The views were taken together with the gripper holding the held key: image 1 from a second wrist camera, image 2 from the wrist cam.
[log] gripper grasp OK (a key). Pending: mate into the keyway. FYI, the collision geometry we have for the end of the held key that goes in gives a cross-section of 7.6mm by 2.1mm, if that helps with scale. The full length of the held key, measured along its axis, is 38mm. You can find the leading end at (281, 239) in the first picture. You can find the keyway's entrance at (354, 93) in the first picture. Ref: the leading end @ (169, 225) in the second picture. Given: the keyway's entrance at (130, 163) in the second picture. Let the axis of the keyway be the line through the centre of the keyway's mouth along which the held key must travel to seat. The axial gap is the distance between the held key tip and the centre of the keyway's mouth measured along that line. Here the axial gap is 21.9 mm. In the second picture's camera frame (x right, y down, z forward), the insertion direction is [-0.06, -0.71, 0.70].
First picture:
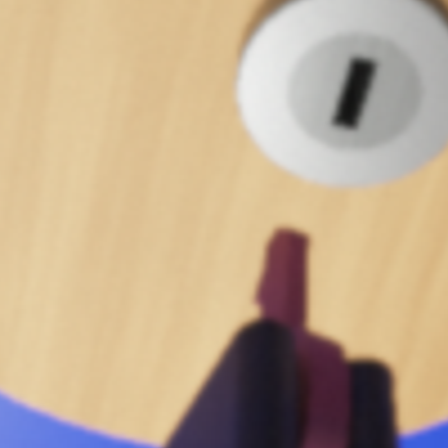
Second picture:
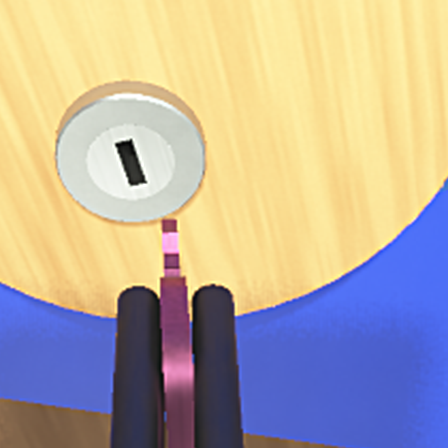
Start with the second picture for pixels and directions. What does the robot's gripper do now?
Twist the key 12.9° counterclockwise, as seen from its back end. Move the key 6 mm left and 5 mm to the far side. Then push it straight in.
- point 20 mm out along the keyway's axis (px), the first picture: (360, 215)
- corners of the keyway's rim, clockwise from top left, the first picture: (351, 54), (379, 60), (356, 131), (329, 125)
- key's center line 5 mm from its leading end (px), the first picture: (279, 274)
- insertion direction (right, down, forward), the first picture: [-0.03, -0.71, 0.70]
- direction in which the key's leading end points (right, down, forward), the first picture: [0.00, -0.72, 0.70]
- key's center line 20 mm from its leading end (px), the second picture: (174, 323)
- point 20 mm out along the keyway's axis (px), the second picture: (128, 243)
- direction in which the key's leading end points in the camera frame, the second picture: [-0.08, -0.70, 0.71]
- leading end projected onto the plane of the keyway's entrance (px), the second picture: (167, 138)
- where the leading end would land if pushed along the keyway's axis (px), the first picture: (282, 103)
